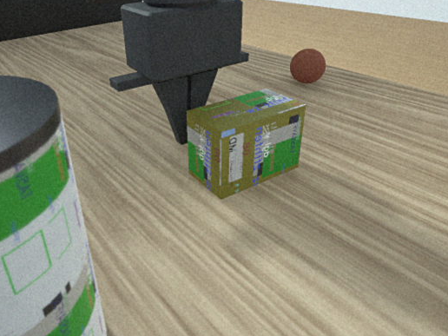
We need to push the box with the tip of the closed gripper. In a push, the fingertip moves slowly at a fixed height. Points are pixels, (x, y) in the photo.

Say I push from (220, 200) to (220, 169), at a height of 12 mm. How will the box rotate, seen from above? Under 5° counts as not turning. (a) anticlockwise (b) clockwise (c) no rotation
b
